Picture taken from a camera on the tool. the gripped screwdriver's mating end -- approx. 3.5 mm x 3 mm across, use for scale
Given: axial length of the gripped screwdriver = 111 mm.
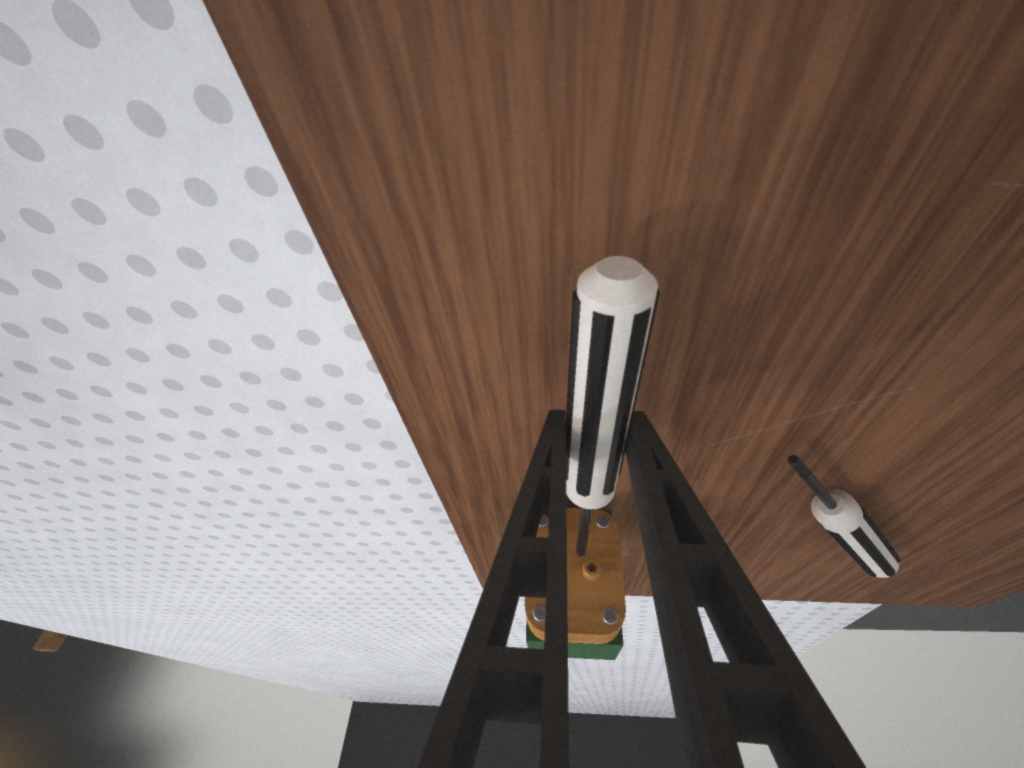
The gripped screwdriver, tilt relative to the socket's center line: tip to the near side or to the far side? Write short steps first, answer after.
If it were straight, the gripped screwdriver would be seen about 19° from end-on
It's seen about 25° from end-on
Its back end leans 25 - 19 = 6° to the far side, so its tip points to the near side
Final answer: Near side

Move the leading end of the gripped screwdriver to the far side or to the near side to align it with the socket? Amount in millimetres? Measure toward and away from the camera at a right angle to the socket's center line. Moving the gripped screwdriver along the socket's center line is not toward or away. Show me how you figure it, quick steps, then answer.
Tip at [580, 552], socket at [592, 567]
Gap along the axis ≈ 2.1 mm
Pushed straight in, it lands at [580, 554]
Its miss has a component of 9.8 px to the far side
Scale that way ≈ 2.91 px/mm
Offset = 9.8 / 2.91 = 3.4 mm
Final answer: Near side, 3.4 mm

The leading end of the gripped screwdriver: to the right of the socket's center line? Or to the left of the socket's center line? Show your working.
Tip at [580, 552], socket at [592, 567]
Gap along the axis ≈ 2.1 mm
Pushed straight in, it lands at [580, 554]
Its miss has a component of 13.4 px left
Scale that way ≈ 2.97 px/mm
Offset = 13.4 / 2.97 = 4.5 mm
Final answer: Left

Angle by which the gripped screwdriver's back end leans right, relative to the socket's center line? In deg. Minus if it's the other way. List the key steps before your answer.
Tip at [580, 552]
50 mm back along its center line: [591, 470]
If it were straight, that would be at [588, 485]
The difference has a component of 1.2 px right
At about 3.87 px/mm, that's 1.2 / 3.87 = 0.3 mm
Its back end leans asin(0.3 / 50) = 0° that way
Final answer: 0

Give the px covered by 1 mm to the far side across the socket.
3.0
